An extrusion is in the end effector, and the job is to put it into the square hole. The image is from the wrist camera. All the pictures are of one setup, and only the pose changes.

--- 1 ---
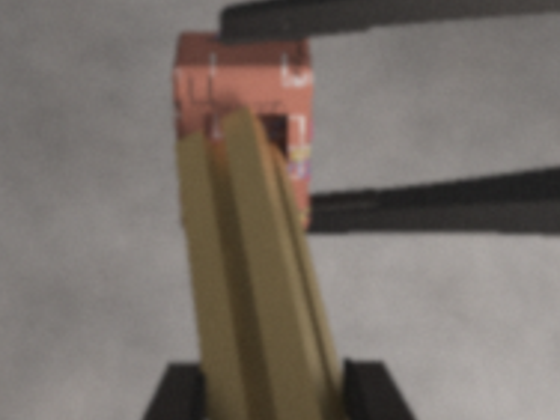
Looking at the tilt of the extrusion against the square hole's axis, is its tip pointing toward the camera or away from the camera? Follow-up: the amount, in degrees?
6 degrees toward

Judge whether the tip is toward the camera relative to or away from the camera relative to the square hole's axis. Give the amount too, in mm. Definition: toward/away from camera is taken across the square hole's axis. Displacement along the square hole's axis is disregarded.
3.6 mm toward

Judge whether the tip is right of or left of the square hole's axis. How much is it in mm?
3.7 mm left
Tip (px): (231, 153)
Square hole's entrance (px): (246, 149)

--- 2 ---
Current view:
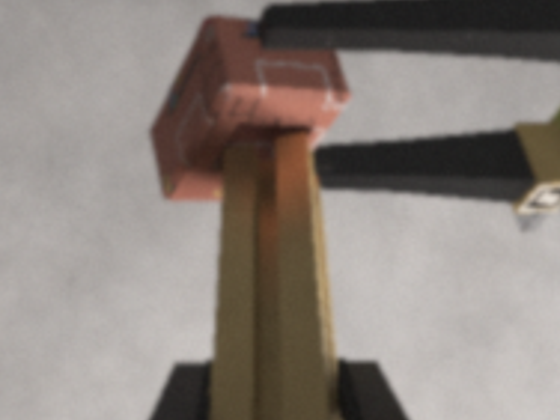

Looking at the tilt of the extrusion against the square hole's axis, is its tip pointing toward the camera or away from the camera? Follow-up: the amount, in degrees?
28 degrees away

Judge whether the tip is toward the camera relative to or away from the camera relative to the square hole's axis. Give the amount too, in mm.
2.9 mm away

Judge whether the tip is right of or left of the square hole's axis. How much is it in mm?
1.4 mm right
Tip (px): (274, 175)
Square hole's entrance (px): (261, 148)

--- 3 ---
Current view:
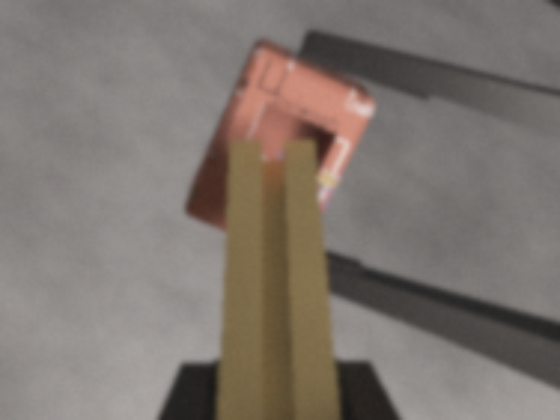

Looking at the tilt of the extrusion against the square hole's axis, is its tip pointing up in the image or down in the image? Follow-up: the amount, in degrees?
17 degrees up

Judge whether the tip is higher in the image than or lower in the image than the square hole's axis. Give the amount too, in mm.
2.3 mm lower

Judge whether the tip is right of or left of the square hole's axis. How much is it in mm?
3.2 mm left
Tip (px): (272, 175)
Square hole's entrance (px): (284, 153)

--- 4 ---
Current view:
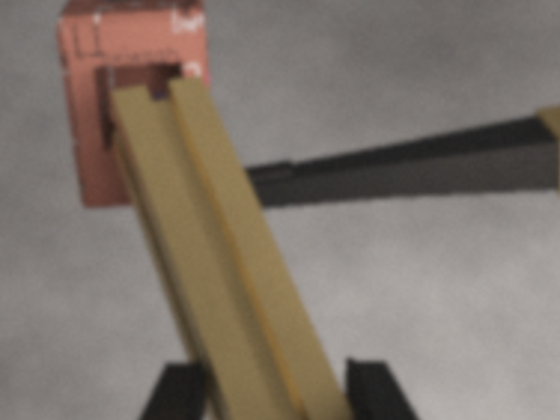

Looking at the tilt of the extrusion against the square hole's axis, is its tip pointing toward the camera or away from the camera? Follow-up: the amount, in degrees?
25 degrees toward

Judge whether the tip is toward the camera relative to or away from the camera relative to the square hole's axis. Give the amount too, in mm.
2.2 mm toward

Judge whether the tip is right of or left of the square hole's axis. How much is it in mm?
3.4 mm right
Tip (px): (156, 115)
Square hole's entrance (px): (142, 106)
